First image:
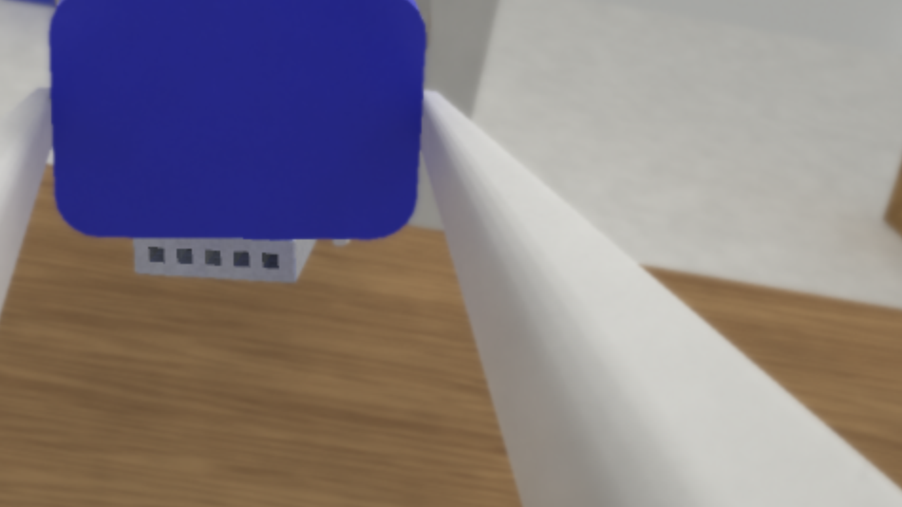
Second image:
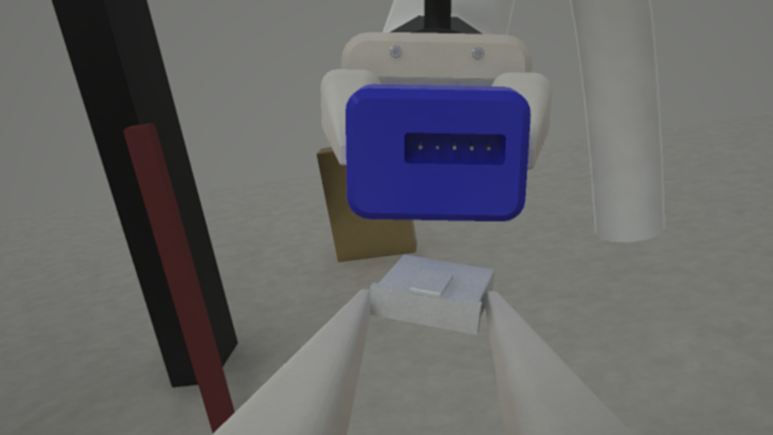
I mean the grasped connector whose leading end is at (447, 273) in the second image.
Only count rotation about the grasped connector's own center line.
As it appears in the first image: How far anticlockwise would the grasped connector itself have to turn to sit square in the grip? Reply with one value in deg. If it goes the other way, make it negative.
-4
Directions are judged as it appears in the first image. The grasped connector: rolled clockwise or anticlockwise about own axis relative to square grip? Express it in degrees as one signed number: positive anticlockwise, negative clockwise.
4
